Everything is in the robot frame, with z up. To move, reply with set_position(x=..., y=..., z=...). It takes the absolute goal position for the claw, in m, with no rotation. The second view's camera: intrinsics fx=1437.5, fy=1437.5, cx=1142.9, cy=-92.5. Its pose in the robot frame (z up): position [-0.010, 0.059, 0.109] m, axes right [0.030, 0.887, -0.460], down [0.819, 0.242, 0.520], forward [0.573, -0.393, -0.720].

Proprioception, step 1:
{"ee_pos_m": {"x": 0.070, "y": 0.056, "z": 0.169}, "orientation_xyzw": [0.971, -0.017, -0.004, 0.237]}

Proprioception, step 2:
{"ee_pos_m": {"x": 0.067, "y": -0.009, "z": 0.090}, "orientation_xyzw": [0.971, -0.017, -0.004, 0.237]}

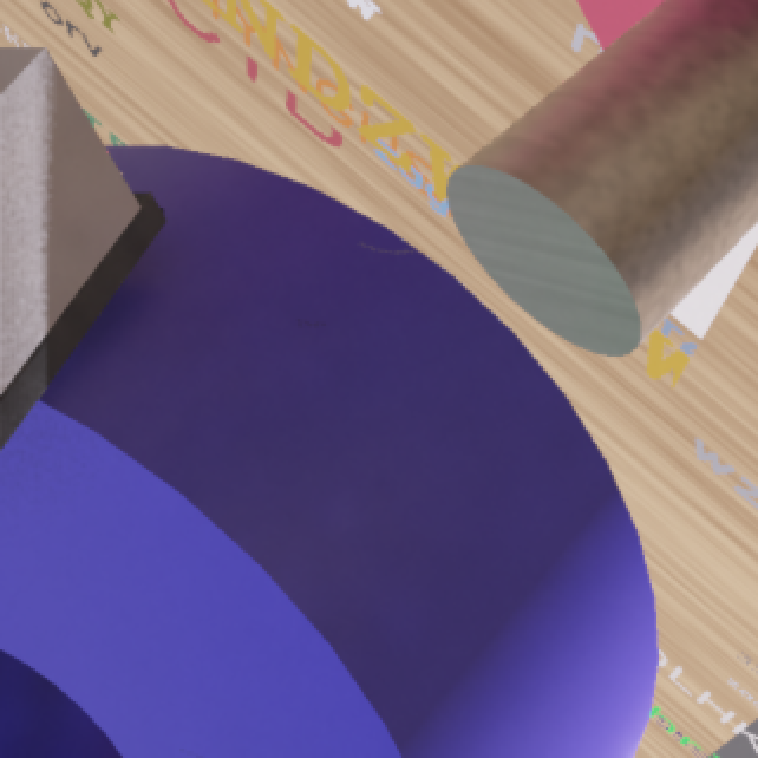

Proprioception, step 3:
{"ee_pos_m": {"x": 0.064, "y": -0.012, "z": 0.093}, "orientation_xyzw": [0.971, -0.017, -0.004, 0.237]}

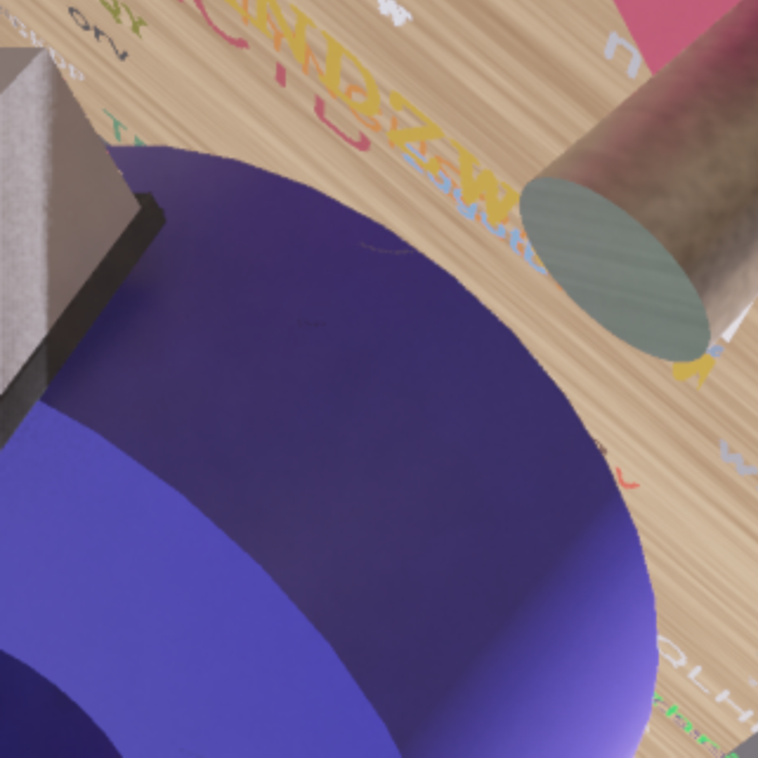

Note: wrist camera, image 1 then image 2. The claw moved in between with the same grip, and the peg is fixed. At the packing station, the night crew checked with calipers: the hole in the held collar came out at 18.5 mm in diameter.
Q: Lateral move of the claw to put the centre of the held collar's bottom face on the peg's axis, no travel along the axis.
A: set_position(x=0.067, y=-0.010, z=0.093)
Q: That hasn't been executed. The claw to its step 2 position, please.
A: set_position(x=0.067, y=-0.009, z=0.090)
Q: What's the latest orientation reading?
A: [0.971, -0.017, -0.004, 0.237]
